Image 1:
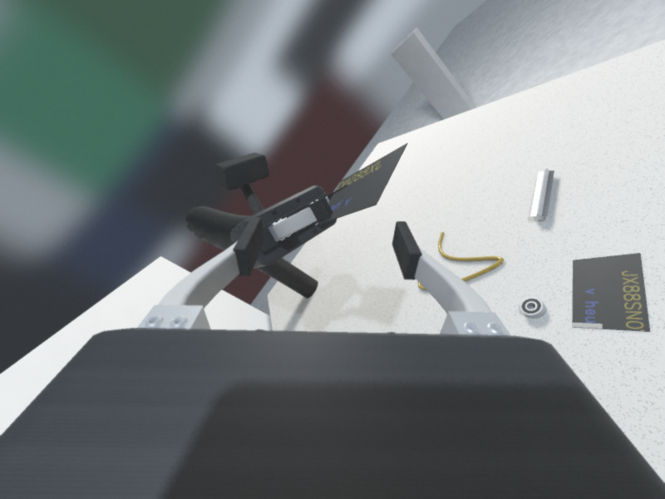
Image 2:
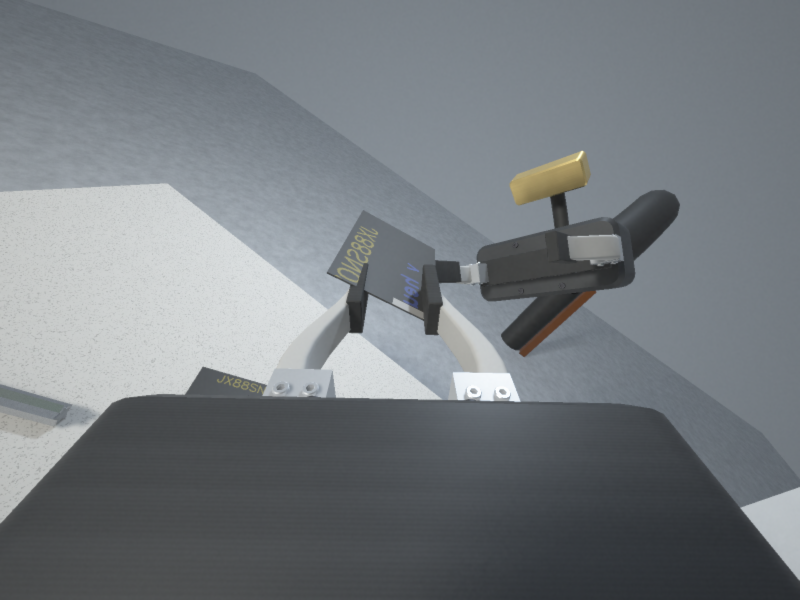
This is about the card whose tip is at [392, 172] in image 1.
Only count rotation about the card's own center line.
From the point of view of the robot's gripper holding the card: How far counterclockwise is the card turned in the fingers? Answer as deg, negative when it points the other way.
-26.7
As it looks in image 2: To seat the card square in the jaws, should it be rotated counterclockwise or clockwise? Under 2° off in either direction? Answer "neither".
counterclockwise
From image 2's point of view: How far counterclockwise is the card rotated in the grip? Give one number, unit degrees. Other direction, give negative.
-26.7
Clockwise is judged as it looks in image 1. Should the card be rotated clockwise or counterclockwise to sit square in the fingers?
clockwise
